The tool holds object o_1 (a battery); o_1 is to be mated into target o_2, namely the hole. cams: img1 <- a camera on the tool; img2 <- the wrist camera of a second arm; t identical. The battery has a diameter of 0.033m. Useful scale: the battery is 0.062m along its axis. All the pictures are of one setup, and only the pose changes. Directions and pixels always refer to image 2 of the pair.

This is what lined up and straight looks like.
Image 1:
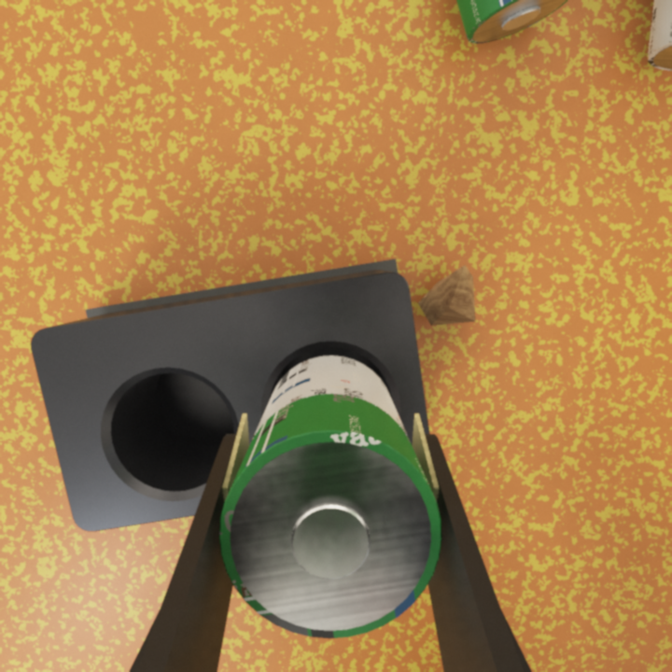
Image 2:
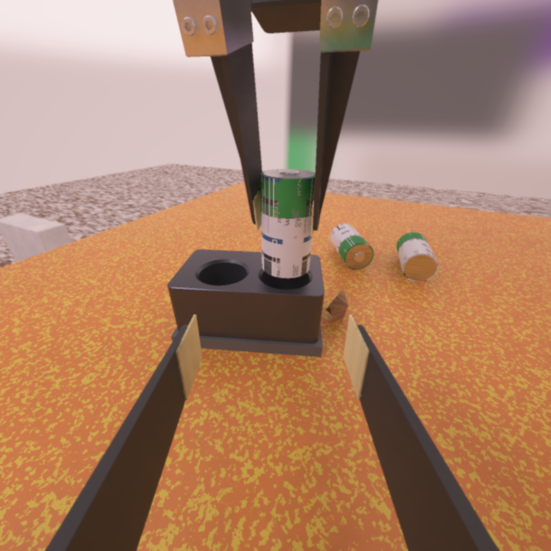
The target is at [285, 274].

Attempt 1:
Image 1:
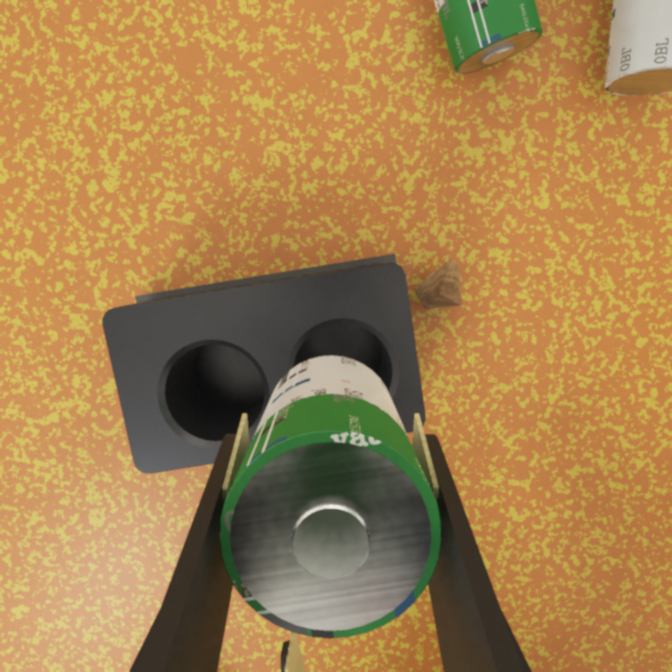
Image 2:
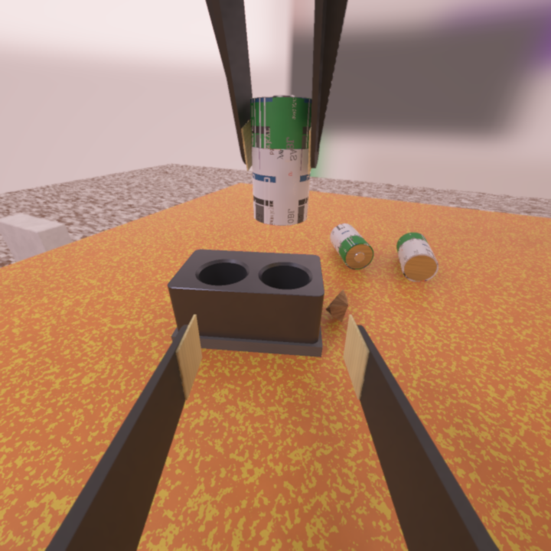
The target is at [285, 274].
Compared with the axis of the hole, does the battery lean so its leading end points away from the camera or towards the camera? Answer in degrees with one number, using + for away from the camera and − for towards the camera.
0

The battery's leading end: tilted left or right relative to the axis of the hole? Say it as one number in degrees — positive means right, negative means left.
0

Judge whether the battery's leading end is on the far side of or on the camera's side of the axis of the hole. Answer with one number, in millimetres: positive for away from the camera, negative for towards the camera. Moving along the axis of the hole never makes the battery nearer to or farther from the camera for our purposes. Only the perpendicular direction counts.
-1.5

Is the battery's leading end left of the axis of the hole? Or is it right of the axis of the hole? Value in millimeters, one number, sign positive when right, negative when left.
-4.5

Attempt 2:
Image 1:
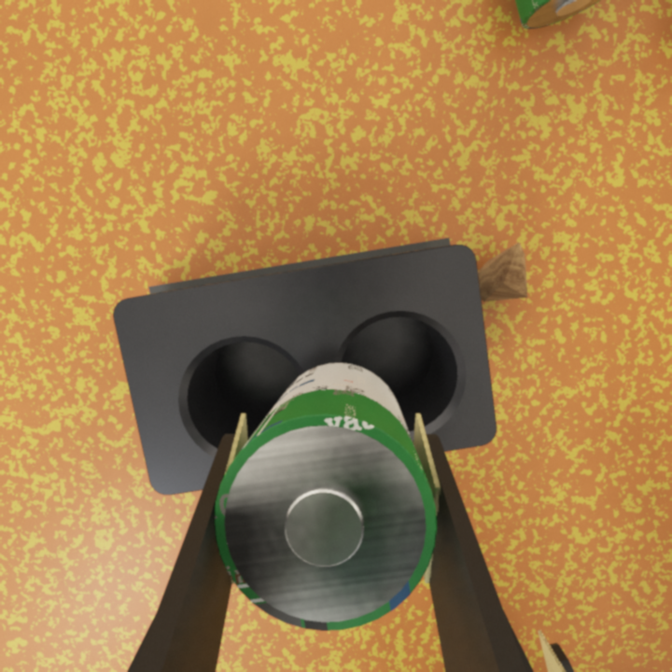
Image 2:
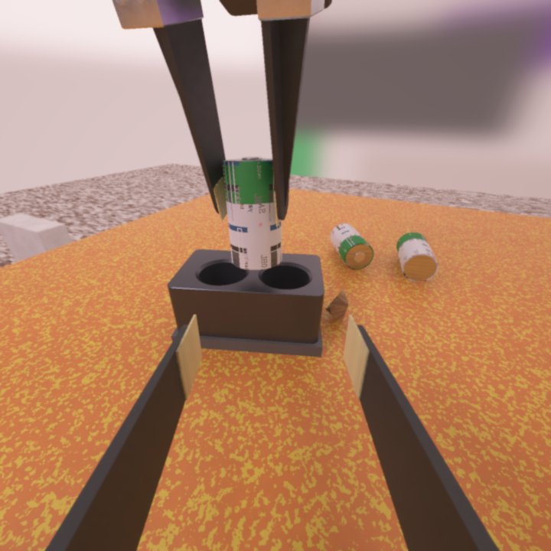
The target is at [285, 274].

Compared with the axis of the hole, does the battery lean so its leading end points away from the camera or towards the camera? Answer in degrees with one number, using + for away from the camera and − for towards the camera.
-5

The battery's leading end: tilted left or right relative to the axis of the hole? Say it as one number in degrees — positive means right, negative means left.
2

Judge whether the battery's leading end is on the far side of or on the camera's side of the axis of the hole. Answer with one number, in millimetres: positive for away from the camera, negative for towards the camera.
-4.9

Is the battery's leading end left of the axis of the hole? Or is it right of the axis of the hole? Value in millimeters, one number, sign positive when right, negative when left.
-19.5
